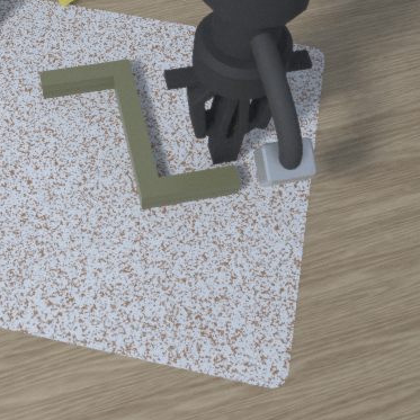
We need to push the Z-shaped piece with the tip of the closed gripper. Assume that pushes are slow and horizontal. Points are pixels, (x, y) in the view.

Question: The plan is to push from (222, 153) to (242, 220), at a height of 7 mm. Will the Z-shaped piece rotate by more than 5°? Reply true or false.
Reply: true
